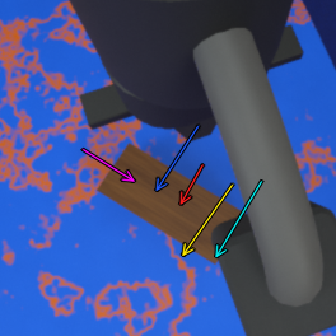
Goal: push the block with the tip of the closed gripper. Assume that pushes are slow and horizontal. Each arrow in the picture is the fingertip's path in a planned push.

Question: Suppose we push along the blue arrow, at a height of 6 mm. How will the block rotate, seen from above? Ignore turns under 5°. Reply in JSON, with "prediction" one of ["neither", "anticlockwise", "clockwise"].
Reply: {"prediction": "anticlockwise"}
